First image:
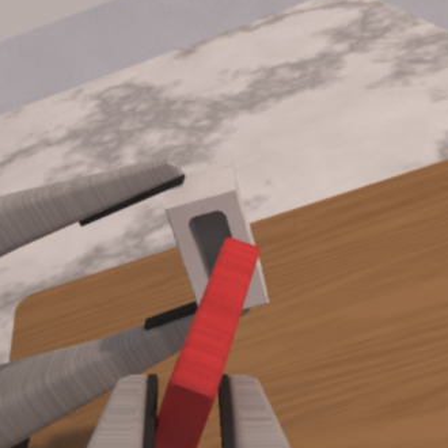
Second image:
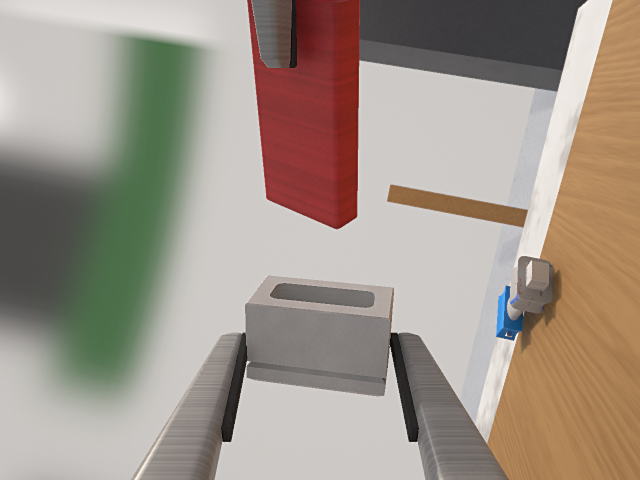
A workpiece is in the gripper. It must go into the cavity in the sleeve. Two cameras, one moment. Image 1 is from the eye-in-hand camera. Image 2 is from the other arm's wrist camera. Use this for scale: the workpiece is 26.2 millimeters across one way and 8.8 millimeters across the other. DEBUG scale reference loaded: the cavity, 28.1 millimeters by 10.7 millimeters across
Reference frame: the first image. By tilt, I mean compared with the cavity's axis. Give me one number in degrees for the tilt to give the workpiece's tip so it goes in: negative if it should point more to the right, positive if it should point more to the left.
+15°

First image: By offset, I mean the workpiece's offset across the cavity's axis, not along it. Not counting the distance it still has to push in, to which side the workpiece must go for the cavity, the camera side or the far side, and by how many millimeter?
To the far side, 4.9 mm.

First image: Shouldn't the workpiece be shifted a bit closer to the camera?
No

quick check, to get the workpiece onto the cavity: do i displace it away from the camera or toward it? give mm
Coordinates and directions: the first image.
away from the camera, 4.9 mm

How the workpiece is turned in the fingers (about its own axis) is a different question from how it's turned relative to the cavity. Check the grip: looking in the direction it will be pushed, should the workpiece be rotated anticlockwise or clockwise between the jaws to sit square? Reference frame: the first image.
It should be rotated anticlockwise between the jaws.

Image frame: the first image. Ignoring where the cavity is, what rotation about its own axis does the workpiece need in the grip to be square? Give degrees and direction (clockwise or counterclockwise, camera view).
14° counterclockwise

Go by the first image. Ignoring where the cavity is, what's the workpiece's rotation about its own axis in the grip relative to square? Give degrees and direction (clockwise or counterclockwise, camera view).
14° clockwise

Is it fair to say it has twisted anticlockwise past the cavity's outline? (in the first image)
No

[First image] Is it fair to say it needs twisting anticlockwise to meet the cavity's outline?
Yes

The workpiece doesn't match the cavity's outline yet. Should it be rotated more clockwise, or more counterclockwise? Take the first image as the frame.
It should be rotated more counterclockwise.

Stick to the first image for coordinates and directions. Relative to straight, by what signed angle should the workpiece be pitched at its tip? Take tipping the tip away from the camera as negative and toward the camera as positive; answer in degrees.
-2°

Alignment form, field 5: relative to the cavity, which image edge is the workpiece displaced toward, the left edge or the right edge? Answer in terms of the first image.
Right edge
